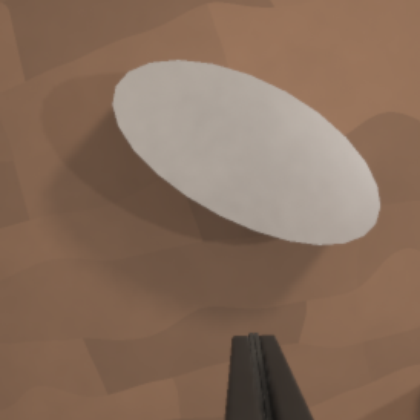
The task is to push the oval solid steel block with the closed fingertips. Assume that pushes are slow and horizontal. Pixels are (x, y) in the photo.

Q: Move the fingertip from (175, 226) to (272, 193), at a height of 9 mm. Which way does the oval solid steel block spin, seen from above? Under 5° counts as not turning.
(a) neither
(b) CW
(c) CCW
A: c

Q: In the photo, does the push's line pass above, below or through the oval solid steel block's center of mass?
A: Below it

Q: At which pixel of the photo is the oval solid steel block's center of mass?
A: (249, 151)
